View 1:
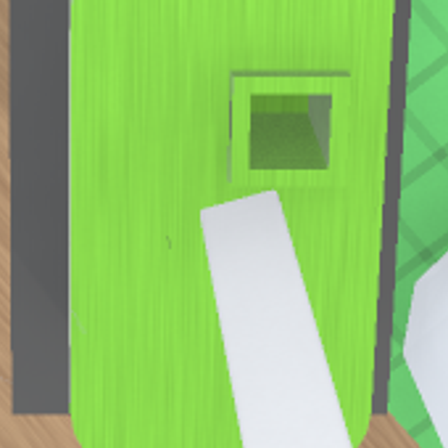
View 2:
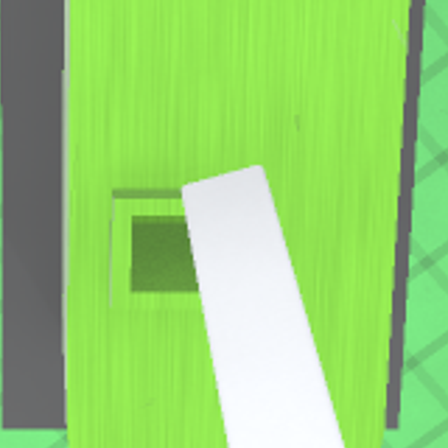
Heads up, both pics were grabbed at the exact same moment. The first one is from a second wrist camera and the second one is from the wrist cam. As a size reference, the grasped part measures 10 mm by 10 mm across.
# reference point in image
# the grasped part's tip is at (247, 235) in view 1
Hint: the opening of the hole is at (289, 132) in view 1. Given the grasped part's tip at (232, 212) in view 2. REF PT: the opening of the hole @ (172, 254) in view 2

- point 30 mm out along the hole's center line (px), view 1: (323, 232)
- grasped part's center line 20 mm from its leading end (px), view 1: (265, 310)
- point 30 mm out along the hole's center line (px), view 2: (193, 379)
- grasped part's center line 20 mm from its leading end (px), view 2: (251, 292)
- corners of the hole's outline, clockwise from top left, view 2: (131, 216), (215, 216), (213, 292), (130, 292)
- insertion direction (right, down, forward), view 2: [0.00, -0.28, 0.96]
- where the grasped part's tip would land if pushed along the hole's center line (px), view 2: (224, 179)
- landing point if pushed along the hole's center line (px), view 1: (240, 204)
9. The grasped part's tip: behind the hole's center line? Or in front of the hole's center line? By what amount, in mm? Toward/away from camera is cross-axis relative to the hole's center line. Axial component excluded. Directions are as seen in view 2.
8.5 mm in front
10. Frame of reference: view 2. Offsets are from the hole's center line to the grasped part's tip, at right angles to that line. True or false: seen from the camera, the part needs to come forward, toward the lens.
False
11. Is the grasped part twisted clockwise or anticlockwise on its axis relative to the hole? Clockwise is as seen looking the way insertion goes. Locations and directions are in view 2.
anticlockwise
